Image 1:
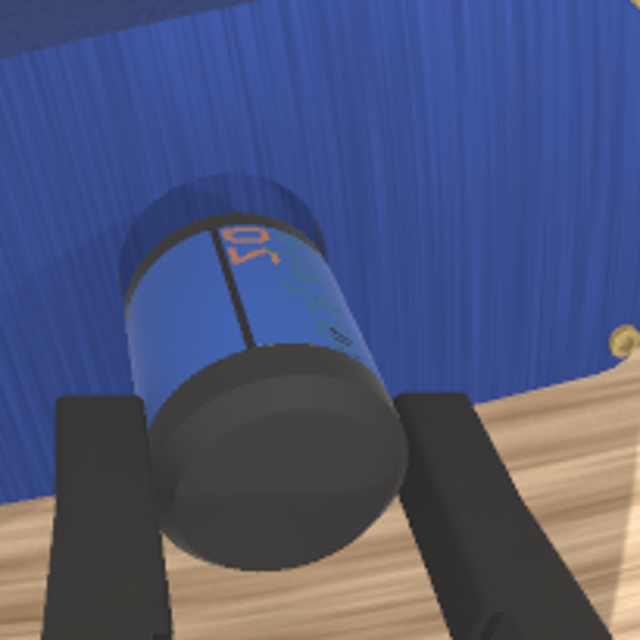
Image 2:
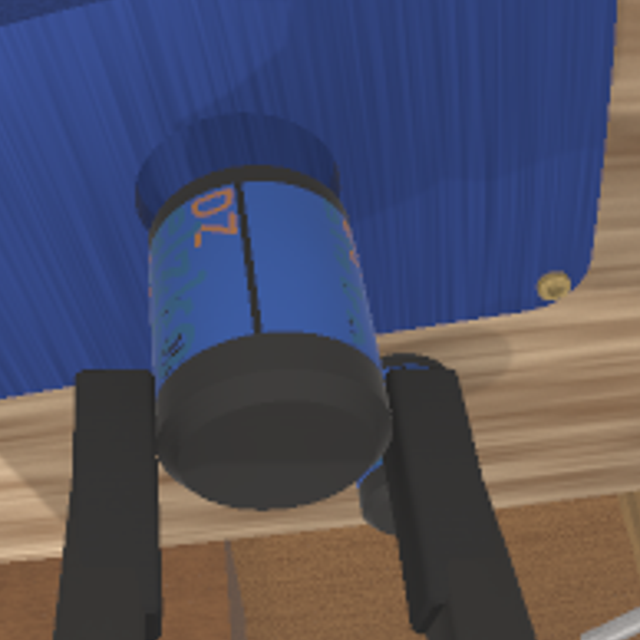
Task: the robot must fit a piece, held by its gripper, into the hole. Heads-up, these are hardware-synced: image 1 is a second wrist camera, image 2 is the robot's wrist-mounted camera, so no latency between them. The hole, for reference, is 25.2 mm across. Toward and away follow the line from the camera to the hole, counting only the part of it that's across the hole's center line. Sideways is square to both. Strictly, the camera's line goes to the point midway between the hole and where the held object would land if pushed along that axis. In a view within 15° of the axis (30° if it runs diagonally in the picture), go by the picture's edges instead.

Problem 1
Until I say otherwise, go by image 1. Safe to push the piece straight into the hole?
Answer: Yes. It's lined up and straight, so slide it straight in.
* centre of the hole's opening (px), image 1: [223, 269]
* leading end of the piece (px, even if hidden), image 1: [227, 297]
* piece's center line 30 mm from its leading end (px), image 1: [280, 480]
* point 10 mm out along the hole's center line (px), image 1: [238, 316]
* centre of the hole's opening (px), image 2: [238, 194]
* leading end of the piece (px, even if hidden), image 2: [248, 230]
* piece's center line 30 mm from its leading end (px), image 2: [275, 442]
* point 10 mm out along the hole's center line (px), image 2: [246, 252]
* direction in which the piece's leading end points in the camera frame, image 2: [-0.01, -0.84, 0.55]
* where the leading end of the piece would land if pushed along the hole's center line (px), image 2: [243, 195]
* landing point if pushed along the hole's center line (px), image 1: [218, 269]
